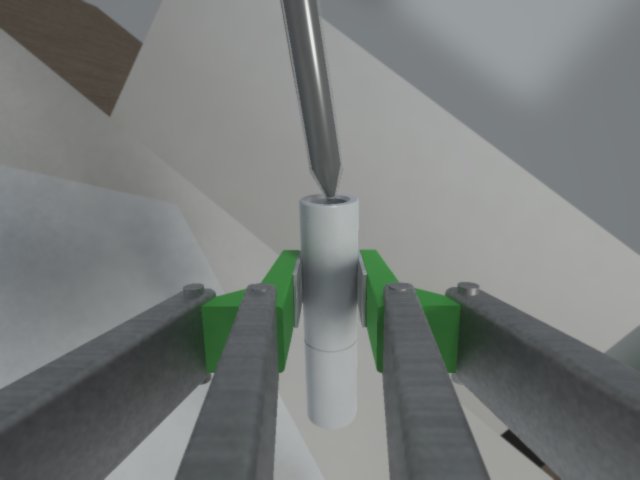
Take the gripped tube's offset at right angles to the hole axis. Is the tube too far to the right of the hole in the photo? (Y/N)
Y

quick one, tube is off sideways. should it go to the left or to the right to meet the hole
to the left

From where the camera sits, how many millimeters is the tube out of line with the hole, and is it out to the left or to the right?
0.9 mm, to the right

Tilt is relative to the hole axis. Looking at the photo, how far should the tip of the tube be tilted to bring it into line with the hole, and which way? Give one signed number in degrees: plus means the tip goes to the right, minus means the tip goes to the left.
-8°

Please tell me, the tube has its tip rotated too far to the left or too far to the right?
Too far to the right.
